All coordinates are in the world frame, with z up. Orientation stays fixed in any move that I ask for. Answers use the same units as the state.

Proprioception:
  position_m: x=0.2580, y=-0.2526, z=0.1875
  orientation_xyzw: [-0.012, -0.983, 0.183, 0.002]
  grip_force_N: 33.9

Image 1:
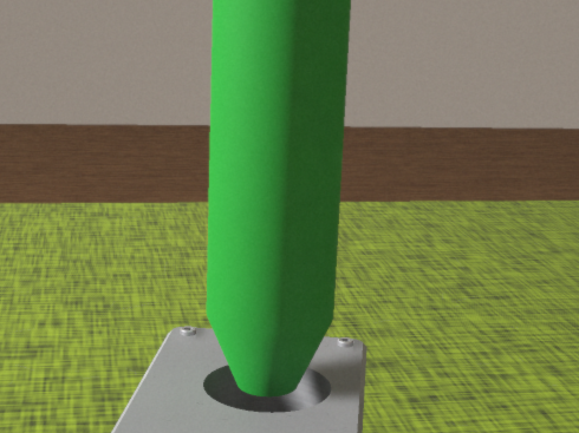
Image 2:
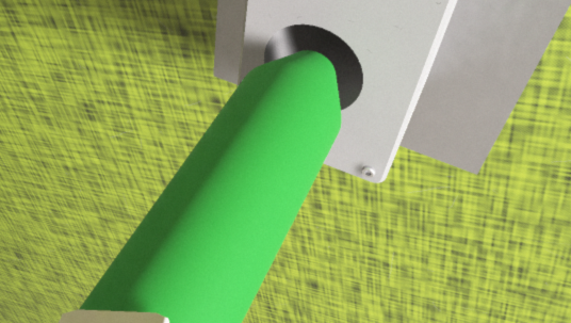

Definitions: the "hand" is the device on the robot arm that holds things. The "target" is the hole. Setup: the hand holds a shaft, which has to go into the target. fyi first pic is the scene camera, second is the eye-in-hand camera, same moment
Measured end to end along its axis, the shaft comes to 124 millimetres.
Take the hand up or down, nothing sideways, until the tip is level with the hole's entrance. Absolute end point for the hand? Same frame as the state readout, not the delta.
x=0.2580, y=-0.2526, z=0.1873
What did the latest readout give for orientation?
[-0.012, -0.983, 0.183, 0.002]
